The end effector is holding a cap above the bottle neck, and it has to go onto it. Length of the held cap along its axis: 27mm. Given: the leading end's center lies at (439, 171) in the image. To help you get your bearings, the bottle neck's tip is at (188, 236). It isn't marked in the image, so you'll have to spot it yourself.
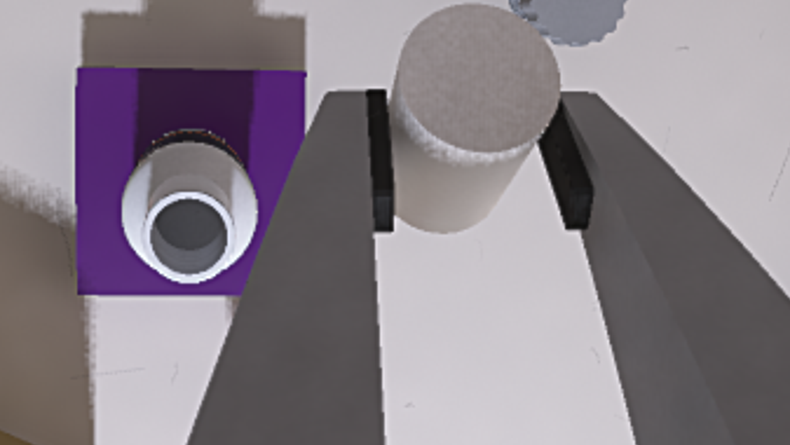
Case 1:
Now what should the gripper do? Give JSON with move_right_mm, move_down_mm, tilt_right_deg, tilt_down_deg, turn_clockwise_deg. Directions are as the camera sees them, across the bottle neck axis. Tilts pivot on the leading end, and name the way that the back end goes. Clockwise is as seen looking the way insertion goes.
{"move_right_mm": -30.2, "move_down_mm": 9.4, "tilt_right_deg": 5, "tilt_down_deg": 27, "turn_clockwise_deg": 0}
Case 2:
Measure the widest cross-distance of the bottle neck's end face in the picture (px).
95
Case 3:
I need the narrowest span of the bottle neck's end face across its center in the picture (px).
92
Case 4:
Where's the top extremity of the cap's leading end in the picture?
(435, 111)
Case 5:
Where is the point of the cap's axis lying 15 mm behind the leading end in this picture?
(460, 123)
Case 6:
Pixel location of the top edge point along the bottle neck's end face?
(187, 189)
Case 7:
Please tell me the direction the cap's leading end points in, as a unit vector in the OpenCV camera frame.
[-0.05, 0.40, 0.92]
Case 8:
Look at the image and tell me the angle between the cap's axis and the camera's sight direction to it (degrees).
22
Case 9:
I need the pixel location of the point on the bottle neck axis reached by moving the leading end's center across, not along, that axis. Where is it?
(188, 255)
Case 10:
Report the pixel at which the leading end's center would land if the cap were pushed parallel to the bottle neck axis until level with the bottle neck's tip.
(417, 161)
